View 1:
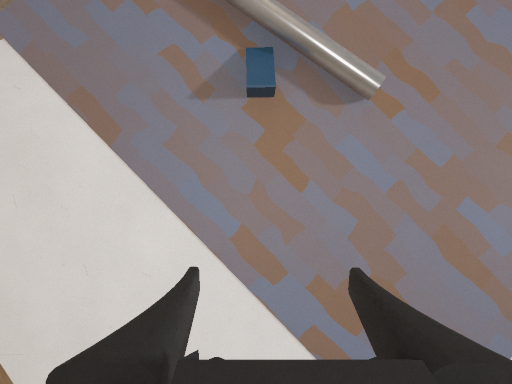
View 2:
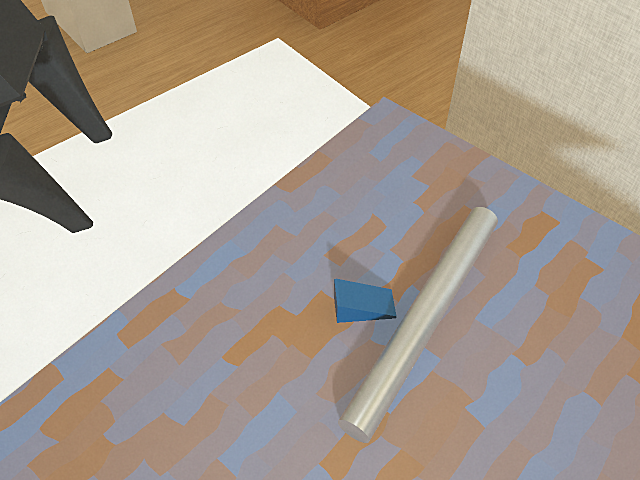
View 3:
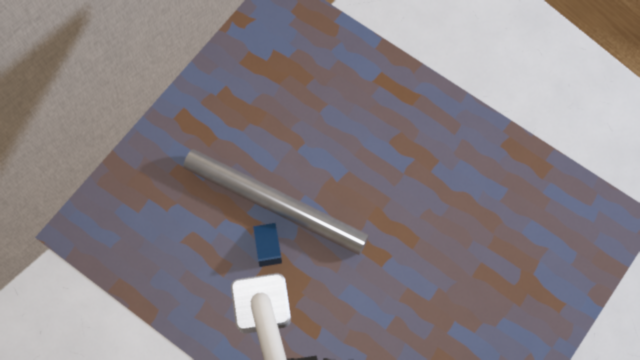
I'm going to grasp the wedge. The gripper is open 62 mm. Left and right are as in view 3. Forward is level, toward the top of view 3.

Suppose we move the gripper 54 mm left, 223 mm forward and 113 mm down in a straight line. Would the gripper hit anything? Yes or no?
No
